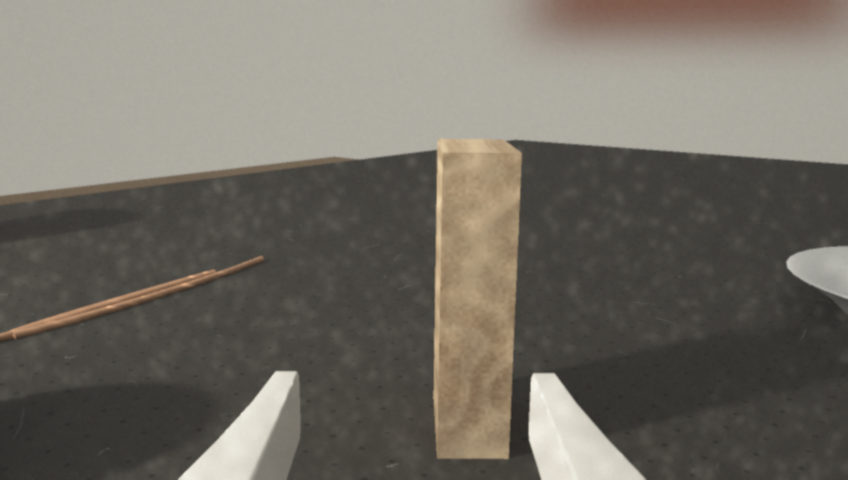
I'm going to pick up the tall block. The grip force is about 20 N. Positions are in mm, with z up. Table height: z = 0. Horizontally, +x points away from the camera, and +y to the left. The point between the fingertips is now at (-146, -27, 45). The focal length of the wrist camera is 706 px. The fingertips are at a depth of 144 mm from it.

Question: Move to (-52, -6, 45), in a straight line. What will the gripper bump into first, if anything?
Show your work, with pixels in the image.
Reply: Path of the gripper's tip: (415, 403) to (357, 274)
Height above the table: 45 mm to 45 mm
After 58 mm, a finger hits the tall block at (458, 293).
Answer: The tall block

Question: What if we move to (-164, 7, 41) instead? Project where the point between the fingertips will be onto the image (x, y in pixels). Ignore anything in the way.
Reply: (227, 468)

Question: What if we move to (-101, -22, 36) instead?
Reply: (399, 356)

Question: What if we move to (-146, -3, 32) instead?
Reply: (302, 461)

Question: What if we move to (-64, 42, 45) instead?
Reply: (203, 283)

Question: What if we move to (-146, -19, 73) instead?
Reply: (378, 271)
